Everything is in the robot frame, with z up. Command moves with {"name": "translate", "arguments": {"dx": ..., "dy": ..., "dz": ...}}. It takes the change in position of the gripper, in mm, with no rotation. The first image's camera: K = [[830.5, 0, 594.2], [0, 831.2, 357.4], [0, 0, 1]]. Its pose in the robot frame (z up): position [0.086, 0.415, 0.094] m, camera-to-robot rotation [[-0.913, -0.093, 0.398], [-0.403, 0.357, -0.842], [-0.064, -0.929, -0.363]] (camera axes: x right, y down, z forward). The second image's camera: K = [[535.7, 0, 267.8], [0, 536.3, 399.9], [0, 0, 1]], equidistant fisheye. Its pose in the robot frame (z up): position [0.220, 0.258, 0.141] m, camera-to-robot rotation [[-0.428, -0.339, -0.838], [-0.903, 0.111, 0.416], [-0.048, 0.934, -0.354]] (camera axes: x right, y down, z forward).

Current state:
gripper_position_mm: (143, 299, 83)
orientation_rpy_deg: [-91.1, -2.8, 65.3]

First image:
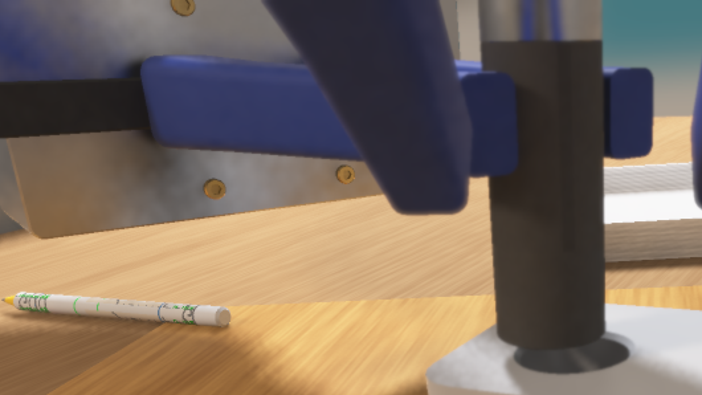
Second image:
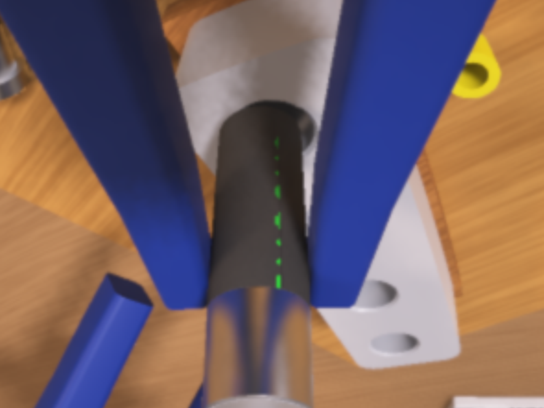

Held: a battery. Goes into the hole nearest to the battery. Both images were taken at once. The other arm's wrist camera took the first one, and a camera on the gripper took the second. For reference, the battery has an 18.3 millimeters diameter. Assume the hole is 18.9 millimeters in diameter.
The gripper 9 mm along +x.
{"name": "translate", "arguments": {"dx": 9, "dy": 0, "dz": 0}}
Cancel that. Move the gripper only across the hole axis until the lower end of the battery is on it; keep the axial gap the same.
{"name": "translate", "arguments": {"dx": -3, "dy": -1, "dz": 0}}
